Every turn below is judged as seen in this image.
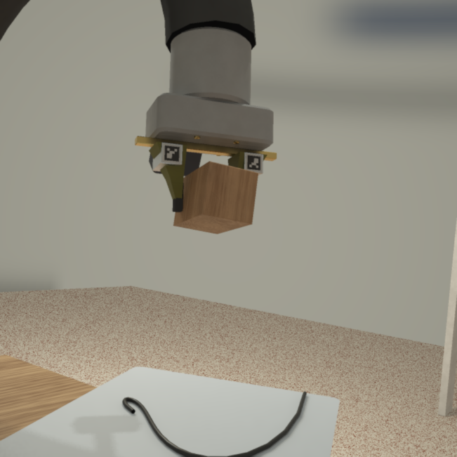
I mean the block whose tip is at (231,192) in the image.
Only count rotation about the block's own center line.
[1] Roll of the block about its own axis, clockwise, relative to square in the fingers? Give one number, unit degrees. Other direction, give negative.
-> 7
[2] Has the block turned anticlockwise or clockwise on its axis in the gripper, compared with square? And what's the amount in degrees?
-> Clockwise, 7 degrees
